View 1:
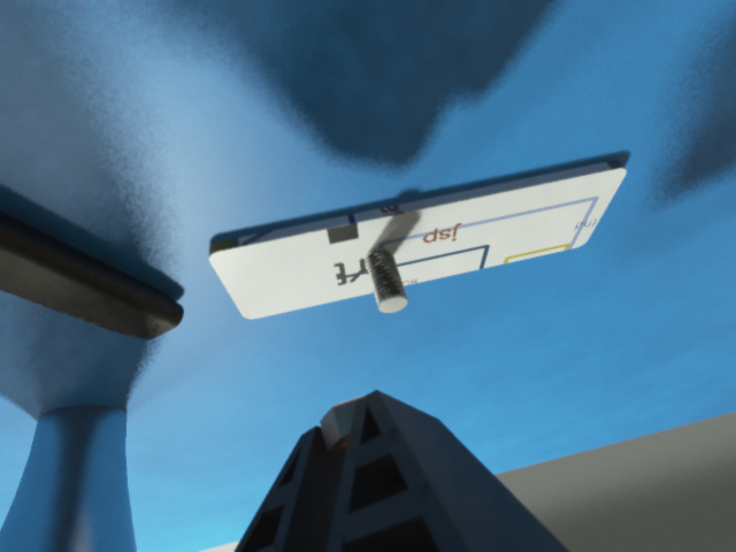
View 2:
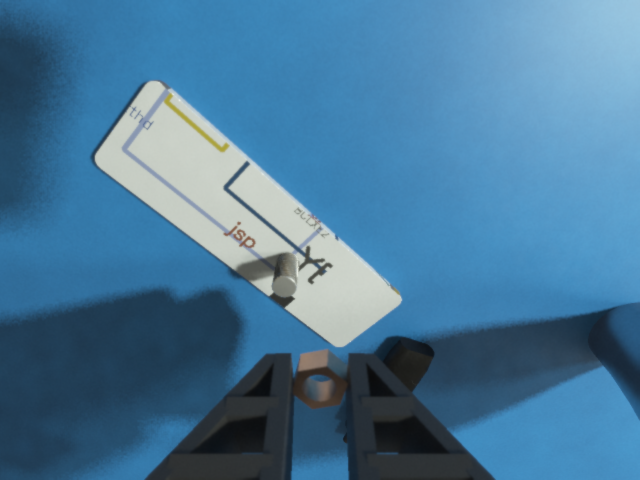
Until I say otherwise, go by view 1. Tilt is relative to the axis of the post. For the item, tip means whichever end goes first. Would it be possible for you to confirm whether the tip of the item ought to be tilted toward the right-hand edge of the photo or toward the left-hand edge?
It ought to be tilted toward the right-hand edge.
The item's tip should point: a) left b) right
b
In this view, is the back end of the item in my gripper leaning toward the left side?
No
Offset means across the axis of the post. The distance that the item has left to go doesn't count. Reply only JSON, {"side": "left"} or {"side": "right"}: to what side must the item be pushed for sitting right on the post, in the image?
{"side": "right"}
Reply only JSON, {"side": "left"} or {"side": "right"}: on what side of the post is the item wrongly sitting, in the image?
{"side": "left"}
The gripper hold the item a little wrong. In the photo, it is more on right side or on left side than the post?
Left side
